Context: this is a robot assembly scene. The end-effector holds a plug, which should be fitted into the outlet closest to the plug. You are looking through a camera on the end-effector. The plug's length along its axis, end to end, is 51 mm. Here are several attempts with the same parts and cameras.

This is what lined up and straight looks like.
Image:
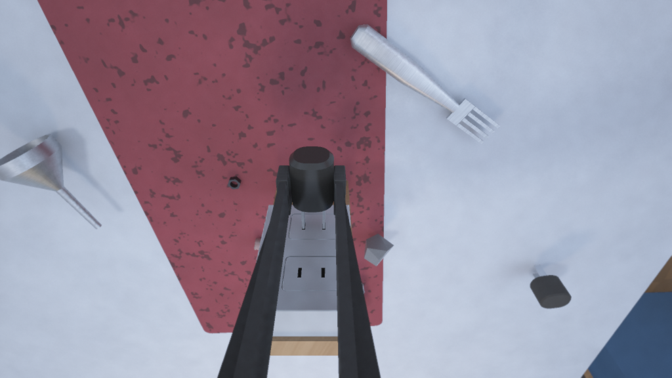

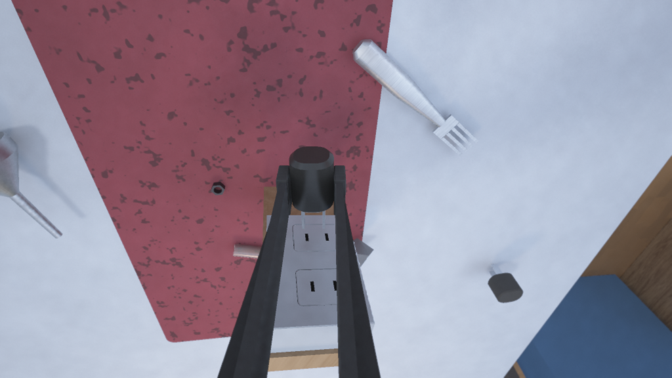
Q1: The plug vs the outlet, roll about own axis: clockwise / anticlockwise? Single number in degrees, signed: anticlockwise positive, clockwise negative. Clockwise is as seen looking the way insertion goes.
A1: -8
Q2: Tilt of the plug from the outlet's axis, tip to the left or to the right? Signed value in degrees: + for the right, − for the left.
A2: 7
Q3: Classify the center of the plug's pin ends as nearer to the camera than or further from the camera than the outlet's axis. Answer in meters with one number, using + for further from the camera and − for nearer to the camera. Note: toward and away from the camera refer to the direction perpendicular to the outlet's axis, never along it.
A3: 0.003
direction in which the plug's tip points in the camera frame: [0.00, 0.81, 0.58]

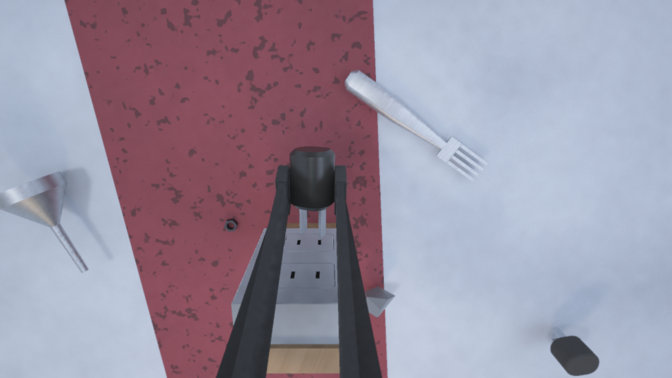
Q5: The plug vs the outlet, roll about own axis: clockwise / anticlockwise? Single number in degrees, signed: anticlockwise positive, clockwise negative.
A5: -26
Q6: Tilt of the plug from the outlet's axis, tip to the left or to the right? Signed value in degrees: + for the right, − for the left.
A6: -1
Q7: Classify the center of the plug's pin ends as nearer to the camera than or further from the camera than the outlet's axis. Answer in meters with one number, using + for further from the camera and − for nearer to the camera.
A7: -0.003
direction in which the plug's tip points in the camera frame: [-0.01, 0.96, 0.27]

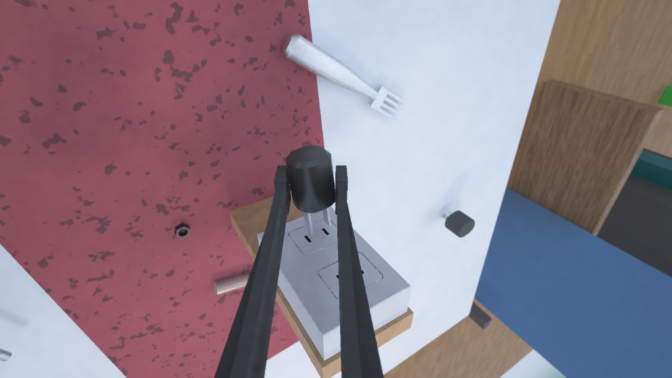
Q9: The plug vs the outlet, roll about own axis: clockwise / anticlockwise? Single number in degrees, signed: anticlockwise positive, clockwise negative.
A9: 0
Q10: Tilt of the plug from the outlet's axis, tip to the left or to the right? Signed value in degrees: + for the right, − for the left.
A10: 4
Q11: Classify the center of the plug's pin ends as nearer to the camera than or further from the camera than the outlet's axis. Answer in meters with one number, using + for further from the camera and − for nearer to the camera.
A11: 0.001
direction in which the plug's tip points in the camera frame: [0.10, 0.85, 0.52]

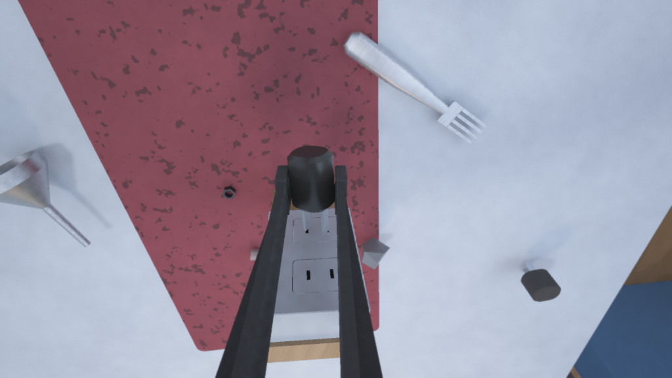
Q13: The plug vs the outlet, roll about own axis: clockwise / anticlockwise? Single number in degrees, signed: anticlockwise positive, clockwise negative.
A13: -31
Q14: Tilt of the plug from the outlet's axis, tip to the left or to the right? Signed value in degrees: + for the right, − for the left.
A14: 3
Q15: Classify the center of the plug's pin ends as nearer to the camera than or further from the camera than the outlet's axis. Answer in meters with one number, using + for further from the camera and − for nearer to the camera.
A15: -0.005
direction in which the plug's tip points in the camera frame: [0.06, 0.90, 0.44]

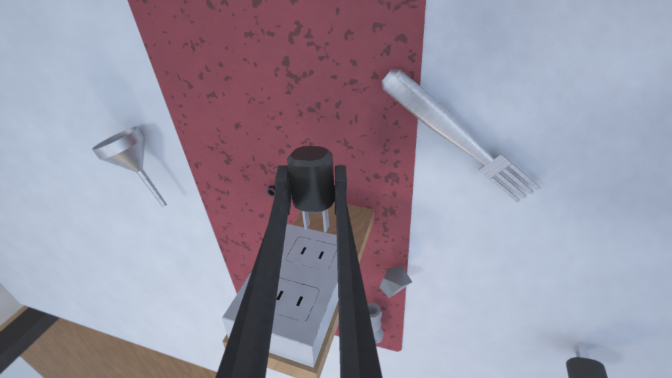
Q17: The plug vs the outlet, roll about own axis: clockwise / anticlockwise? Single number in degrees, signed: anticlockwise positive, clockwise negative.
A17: 3
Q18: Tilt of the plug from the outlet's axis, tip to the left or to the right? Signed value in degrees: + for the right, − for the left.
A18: 3
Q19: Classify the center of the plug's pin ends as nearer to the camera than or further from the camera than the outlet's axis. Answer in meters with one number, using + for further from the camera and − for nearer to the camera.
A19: -0.003
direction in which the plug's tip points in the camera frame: [0.06, 0.86, 0.51]
